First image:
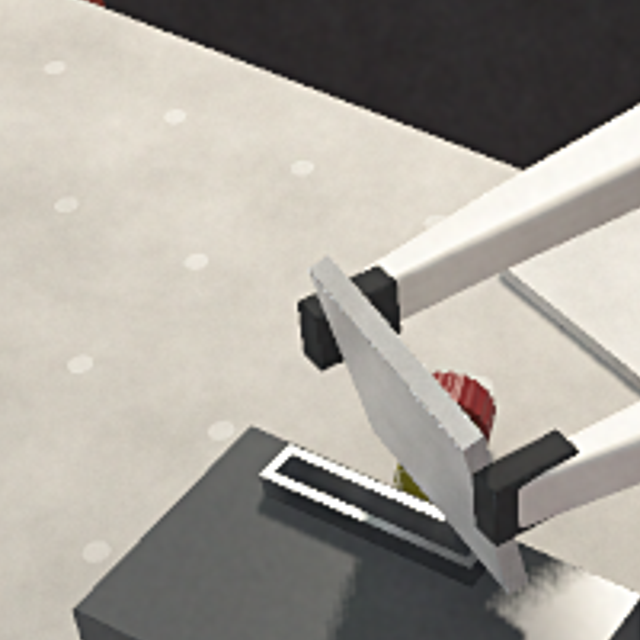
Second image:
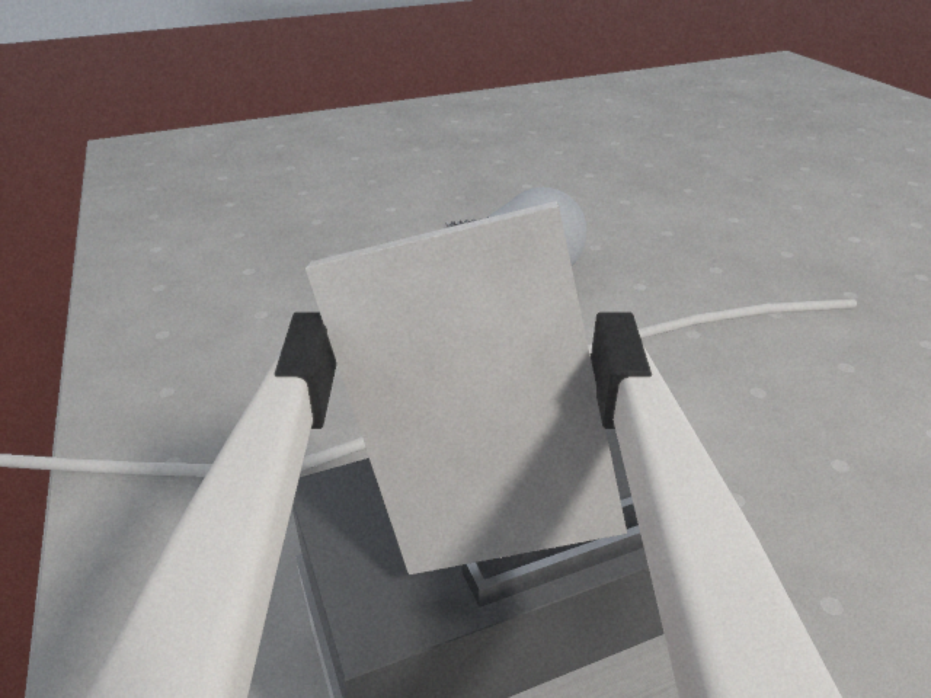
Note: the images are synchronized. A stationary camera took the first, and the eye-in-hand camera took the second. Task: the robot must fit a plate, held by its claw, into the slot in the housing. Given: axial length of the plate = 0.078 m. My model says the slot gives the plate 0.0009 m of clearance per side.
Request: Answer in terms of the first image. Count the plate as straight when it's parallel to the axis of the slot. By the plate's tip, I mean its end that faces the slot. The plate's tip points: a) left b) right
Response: b

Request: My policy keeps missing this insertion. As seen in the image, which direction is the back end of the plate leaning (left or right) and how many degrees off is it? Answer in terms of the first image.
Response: Left, 6 degrees

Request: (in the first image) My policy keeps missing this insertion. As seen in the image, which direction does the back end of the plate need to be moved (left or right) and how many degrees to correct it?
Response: Right, 6 degrees

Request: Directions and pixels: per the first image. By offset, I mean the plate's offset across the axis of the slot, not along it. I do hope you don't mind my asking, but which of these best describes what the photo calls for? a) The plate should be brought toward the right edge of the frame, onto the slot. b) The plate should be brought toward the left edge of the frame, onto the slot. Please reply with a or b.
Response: b

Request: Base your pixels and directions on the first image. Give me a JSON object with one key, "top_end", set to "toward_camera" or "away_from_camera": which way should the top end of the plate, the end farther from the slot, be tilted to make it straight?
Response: {"top_end": "away_from_camera"}

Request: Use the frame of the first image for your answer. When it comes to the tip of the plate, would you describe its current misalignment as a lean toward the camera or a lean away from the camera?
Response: Away

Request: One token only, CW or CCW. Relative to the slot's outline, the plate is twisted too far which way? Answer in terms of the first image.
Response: CW

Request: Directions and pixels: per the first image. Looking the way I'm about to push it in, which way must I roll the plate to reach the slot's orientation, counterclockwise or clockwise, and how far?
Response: Counterclockwise, 22°.

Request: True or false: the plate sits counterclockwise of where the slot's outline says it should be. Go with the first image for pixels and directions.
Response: False.

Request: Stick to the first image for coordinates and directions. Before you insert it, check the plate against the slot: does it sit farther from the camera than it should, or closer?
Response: Closer
